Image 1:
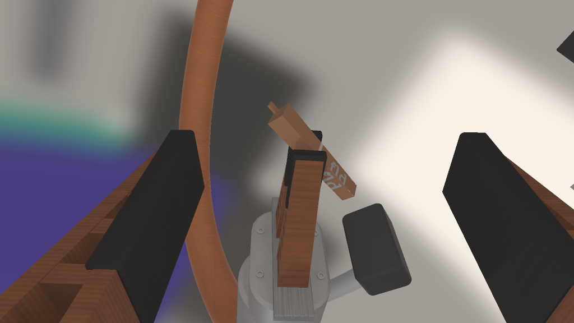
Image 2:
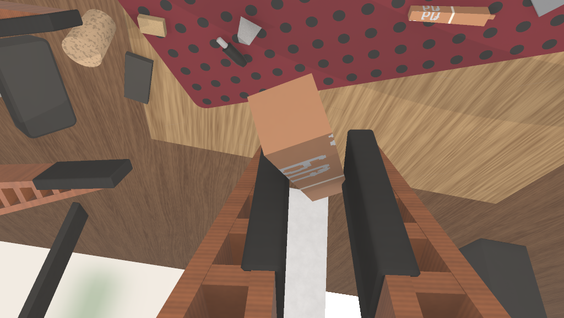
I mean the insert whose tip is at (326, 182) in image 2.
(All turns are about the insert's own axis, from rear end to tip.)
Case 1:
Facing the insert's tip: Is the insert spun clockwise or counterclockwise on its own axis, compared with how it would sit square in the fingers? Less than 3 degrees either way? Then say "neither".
clockwise
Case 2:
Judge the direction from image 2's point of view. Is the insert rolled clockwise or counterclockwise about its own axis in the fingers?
counterclockwise
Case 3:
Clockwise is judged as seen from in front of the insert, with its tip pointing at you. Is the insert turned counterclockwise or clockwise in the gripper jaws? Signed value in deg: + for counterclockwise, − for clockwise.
-18.0
